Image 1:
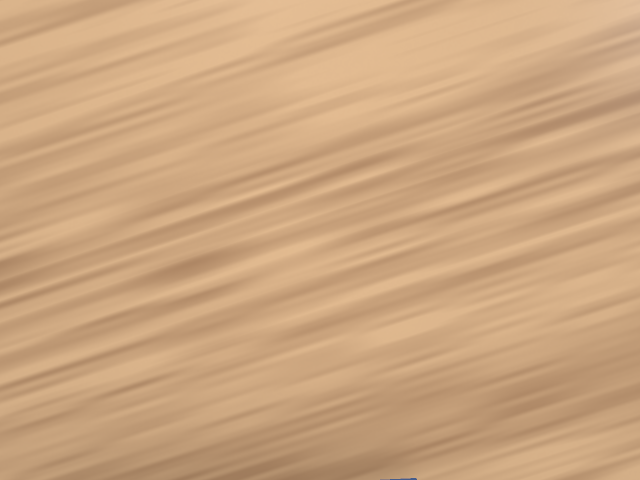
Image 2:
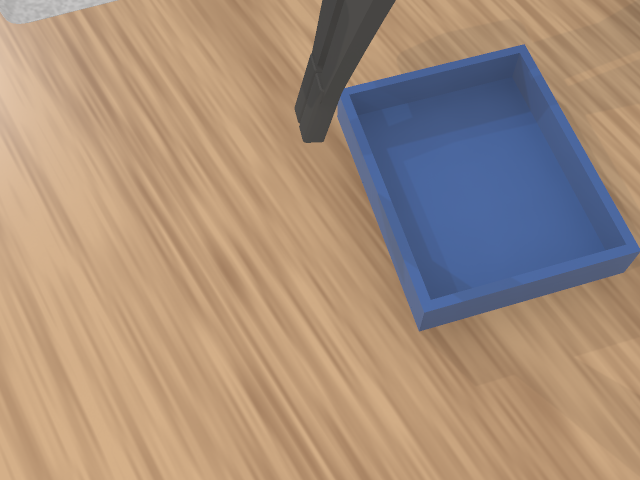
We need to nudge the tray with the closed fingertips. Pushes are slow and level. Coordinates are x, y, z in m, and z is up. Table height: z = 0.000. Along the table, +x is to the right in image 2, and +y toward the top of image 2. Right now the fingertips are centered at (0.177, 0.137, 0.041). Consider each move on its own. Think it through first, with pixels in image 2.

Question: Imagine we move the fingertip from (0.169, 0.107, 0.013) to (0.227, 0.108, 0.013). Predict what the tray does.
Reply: Center of mass: (474, 182)
Path: (290, 228) to (438, 226)
Looking along the push, its line passes 0.024 m right of the center of mass.
Pushing on the right turns it counterclockwise.
Answer: It slides, and turns counterclockwise by about 10° (seen from above).

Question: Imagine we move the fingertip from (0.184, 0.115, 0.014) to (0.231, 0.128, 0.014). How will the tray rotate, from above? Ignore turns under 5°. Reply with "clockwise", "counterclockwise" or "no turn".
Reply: Center of mass: (474, 182)
Path: (329, 210) to (445, 180)
The line of the push goes through the center of mass.
That leaves almost no lever to turn it.
Answer: no turn

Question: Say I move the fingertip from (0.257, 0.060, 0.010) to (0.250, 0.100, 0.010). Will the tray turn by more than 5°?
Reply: Center of mass: (474, 182)
Path: (530, 345) to (498, 247)
The line of the push goes through the center of mass.
That leaves almost no lever to turn it.
Answer: No.
